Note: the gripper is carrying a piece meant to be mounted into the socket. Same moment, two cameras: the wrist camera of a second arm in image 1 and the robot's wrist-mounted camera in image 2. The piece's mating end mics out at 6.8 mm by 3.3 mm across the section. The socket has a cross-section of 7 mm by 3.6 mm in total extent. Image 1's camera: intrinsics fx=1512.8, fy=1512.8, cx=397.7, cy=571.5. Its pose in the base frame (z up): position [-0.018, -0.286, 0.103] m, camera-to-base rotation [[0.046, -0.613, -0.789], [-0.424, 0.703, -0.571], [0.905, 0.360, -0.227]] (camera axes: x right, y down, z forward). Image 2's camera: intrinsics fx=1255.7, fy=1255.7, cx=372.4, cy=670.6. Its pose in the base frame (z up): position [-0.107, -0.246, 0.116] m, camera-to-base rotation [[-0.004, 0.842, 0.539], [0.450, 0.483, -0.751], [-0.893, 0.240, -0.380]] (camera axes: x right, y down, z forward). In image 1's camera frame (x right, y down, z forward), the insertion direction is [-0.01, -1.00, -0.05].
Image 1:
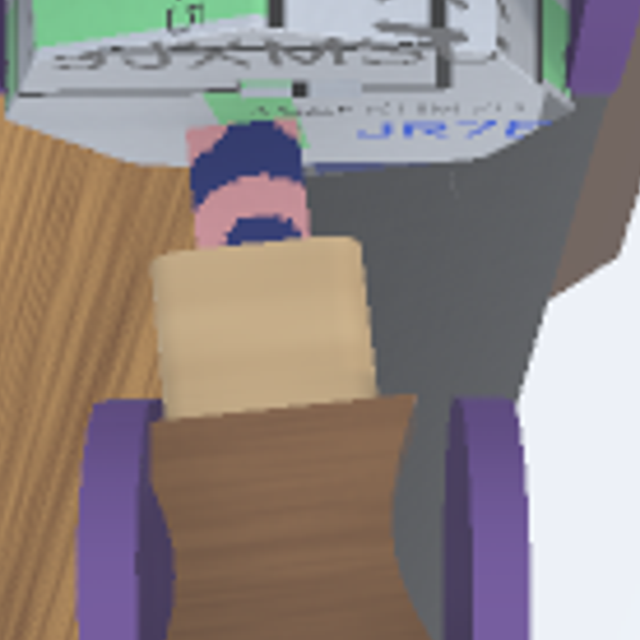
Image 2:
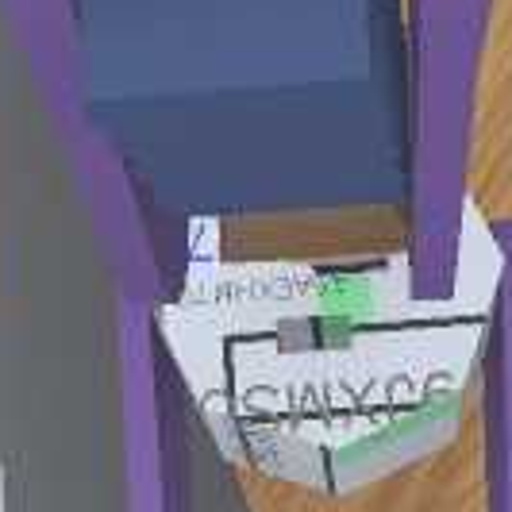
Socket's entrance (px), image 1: (299, 89)
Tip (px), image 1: (243, 134)
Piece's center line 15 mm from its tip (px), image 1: (267, 368)
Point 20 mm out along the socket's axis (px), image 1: (303, 442)
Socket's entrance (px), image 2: (314, 334)
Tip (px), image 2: (352, 255)
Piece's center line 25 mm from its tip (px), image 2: (310, 170)
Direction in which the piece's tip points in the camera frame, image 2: [0.11, -0.07, 0.99]
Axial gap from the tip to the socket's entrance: 0.001 m
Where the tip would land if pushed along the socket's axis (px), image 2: (352, 259)
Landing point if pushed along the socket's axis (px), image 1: (243, 121)
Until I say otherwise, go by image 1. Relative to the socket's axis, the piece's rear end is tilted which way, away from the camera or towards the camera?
Towards
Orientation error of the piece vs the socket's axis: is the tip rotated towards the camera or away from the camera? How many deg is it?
12.3 deg away
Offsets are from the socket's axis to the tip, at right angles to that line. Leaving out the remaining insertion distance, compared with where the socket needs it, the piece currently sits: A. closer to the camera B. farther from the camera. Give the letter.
B
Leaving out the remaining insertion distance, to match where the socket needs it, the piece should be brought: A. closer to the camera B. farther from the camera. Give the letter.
A
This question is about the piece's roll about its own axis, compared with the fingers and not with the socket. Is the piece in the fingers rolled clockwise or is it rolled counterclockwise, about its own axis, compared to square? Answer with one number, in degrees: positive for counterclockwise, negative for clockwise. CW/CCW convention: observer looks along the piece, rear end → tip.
1.6
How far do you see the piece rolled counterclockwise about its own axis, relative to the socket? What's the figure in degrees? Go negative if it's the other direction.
-2.8
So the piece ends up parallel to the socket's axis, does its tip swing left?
No
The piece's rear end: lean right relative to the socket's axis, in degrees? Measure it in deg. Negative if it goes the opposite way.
5.0
